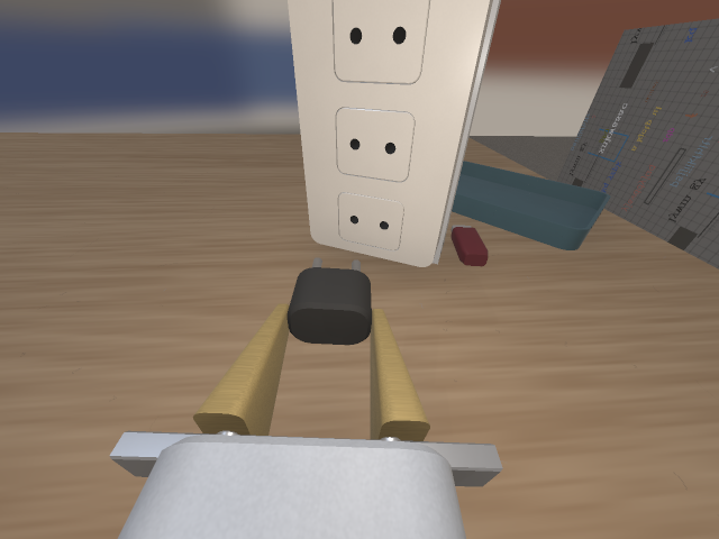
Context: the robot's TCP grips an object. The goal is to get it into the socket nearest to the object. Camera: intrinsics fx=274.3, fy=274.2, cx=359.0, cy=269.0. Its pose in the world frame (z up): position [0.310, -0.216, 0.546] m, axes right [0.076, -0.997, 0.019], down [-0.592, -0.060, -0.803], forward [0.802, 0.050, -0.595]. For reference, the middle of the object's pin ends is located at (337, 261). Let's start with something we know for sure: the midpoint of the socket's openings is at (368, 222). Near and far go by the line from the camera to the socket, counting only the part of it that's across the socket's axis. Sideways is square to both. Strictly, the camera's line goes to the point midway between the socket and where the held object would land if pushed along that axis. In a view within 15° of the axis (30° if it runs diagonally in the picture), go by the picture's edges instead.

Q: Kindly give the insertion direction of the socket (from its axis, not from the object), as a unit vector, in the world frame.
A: [0.95, -0.30, 0.00]
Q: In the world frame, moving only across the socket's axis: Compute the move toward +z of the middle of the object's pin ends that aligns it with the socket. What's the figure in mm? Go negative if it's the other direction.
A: +3.2
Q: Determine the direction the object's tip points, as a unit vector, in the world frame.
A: [1.00, 0.07, 0.03]
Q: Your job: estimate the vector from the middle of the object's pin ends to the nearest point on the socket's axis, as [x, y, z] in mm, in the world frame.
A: [-0.6, -2.0, 3.2]
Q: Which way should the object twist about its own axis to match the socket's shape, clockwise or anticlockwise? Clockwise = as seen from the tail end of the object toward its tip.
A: anticlockwise
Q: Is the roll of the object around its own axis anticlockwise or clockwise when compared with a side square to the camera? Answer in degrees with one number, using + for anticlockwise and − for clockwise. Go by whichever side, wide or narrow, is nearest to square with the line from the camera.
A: +4
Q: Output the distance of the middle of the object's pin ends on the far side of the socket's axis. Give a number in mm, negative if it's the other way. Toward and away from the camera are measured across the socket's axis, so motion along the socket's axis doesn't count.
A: +3.8
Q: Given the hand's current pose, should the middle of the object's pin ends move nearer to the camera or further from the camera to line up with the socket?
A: nearer
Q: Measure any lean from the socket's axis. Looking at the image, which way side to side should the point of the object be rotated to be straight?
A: Right
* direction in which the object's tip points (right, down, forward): [0.01, -0.62, 0.78]
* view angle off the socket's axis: 32 deg
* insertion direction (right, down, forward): [0.37, -0.55, 0.75]
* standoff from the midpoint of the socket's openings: 40.3 mm
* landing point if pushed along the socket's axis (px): (365, 226)
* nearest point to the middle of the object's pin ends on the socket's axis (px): (340, 257)
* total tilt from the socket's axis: 21 deg
